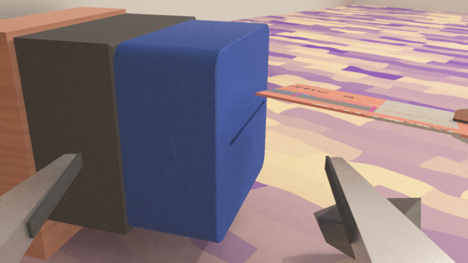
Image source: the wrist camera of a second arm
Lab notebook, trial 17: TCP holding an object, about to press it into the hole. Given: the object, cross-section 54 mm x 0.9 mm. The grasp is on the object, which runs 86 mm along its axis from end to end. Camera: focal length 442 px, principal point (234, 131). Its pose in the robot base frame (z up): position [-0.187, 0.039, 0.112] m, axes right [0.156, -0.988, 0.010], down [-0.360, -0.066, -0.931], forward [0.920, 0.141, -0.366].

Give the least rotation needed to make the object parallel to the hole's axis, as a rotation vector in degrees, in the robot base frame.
[-3, 0, 9]
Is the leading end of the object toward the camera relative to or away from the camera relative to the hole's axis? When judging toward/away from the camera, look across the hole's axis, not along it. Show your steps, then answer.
Tip at (279, 88), hole at (249, 120)
Gap along the axis ≈ 11.8 mm
Pushed straight in, it lands at (251, 85)
Its miss has a component of 1.9 px toward the camera
Scale that way ≈ 0.57 px/mm
Offset = 1.9 / 0.57 = 3.3 mm
=> Toward
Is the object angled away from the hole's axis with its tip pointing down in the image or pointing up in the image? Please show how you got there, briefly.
Tip at (279, 88)
50 mm back along its center line: (411, 113)
If it were straight, that would be at (413, 100)
The difference has a component of 14.1 px down in the image
At about 2.76 px/mm, that's 14.1 / 2.76 = 5.1 mm
Its tail end leans asin(5.1 / 50) = 6° that way, so its tip points up in the image
=> Up
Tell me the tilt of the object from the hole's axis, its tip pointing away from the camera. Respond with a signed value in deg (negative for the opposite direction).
7
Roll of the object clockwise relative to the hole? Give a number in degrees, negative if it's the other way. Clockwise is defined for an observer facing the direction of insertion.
10
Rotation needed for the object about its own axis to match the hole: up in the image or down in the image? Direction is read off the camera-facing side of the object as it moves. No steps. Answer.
Down
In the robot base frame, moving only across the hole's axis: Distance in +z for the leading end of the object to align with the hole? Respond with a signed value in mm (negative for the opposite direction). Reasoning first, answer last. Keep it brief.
Move down in the image ≈ 14.1 mm, along [-0.31, 0.04, -0.95]
Move away from the camera ≈ 3.3 mm, along [0.94, -0.13, -0.31]
z: 14.1 × -0.95 + 3.3 × -0.31 = -14.4 mm
=> -14.4
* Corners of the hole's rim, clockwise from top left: (264, 99), (264, 103), (230, 146), (230, 142)
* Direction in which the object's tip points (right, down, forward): [-0.90, -0.22, 0.37]
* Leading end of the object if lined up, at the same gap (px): (277, 123)
